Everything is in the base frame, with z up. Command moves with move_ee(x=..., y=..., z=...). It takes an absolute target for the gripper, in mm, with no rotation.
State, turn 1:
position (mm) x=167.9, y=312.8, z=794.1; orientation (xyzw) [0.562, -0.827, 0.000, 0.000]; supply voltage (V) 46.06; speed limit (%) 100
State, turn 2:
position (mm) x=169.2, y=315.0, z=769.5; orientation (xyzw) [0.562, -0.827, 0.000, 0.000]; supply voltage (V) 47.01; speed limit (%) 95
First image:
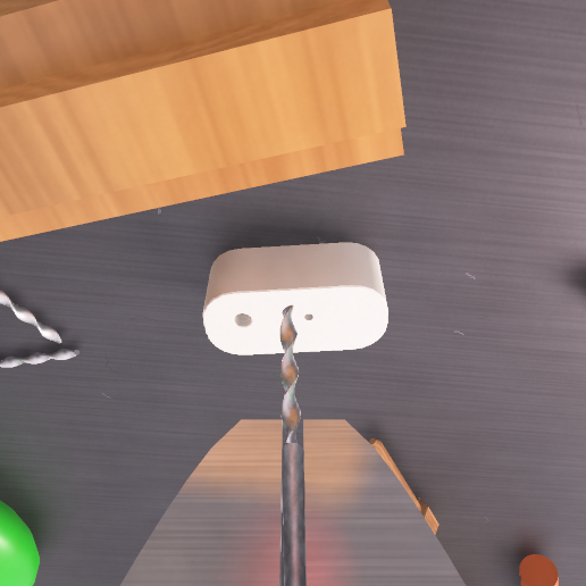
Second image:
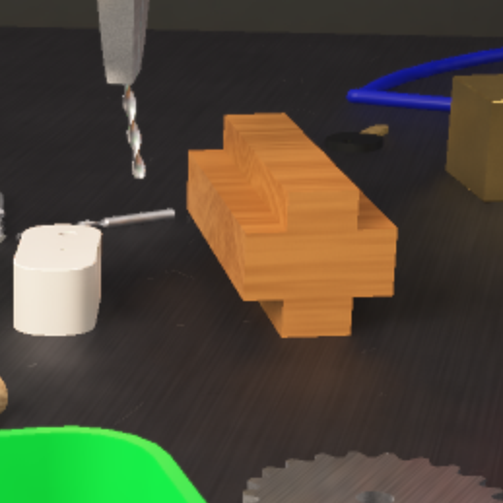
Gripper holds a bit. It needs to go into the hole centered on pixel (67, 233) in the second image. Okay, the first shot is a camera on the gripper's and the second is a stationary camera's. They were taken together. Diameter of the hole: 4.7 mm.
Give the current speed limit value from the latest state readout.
95%
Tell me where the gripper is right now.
x=169.2, y=315.0, z=769.5
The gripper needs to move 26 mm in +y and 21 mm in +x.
move_ee(x=190.2, y=341.0, z=769.5)
